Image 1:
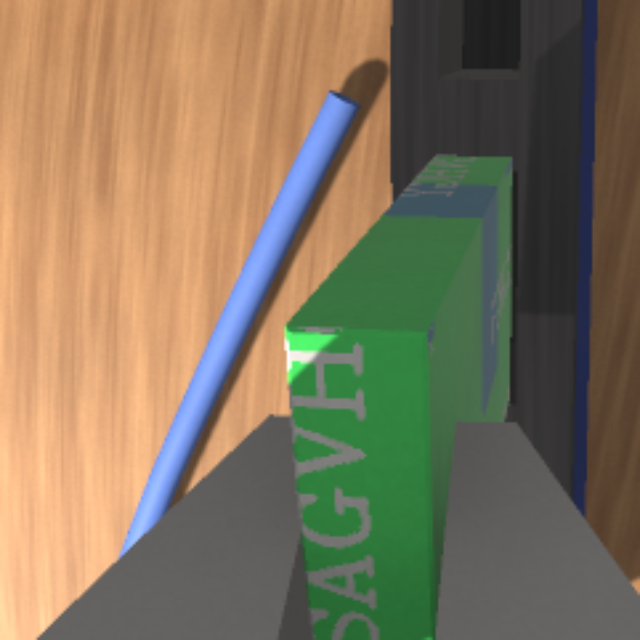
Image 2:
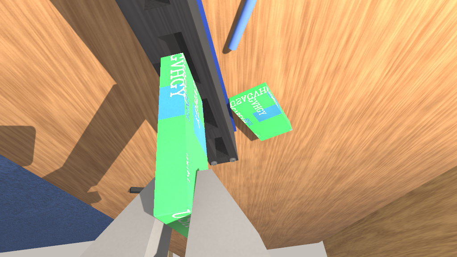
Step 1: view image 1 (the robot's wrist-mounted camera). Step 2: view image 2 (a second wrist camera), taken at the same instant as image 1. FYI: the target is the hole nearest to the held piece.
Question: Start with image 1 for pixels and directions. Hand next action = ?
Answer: Swing the held piece's back end 2.6 degrees up in the image, pivoting on its leading end. Shift the held piece 4.4 mm down in the image. Then push it straight in.
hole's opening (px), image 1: (477, 290)
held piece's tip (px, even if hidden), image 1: (473, 278)
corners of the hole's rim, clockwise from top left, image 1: (437, 169), (518, 171), (516, 404), (439, 402)
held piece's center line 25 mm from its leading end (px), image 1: (451, 331)
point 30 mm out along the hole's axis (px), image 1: (457, 343)
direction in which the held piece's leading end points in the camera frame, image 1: [0.03, -0.24, 0.97]
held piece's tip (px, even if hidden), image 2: (183, 81)
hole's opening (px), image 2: (181, 63)
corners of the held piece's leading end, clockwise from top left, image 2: (162, 57), (182, 53), (201, 100), (184, 104)
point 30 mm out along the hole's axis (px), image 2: (182, 103)
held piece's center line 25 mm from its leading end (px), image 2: (184, 115)
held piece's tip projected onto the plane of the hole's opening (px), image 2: (183, 68)
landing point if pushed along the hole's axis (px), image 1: (479, 263)
